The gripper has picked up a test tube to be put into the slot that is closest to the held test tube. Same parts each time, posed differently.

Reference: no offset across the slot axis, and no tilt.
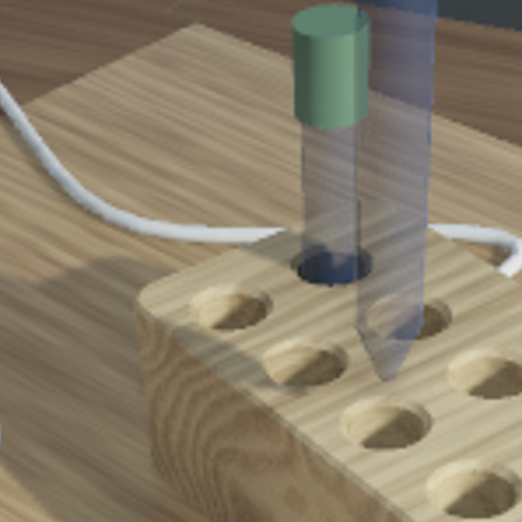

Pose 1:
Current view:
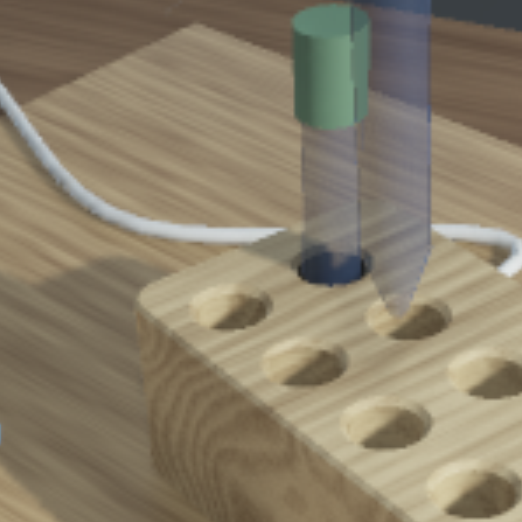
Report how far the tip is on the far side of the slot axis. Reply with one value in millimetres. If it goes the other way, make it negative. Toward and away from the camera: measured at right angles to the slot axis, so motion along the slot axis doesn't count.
-4

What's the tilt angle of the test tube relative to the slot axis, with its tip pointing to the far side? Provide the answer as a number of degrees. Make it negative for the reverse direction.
-7

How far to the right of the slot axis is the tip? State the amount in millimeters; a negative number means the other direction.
1

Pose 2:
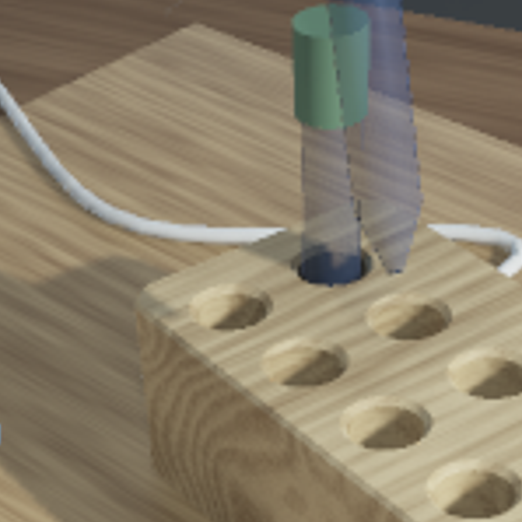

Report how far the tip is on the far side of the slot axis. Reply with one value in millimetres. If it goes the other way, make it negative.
8

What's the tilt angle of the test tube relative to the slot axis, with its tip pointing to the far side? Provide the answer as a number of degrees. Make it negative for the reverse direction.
-19

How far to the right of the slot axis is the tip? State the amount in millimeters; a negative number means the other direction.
1

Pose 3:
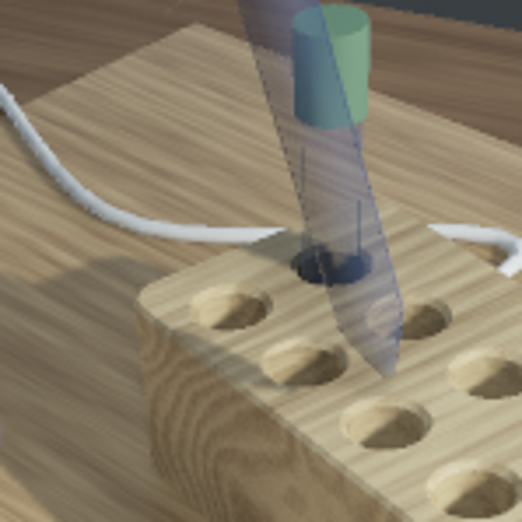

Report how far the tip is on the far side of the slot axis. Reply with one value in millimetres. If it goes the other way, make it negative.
0

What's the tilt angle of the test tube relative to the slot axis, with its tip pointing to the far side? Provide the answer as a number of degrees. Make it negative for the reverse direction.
-4

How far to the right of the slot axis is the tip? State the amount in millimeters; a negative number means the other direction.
0

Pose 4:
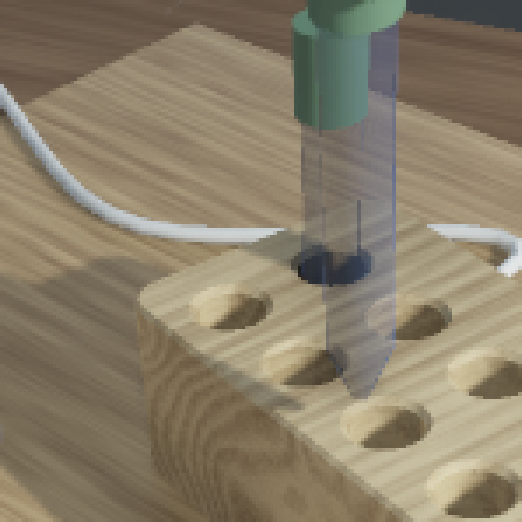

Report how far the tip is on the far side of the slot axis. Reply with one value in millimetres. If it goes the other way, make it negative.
-2

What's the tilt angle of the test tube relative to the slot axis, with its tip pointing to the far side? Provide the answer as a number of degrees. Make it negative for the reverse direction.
6

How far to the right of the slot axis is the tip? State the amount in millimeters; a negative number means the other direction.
-4
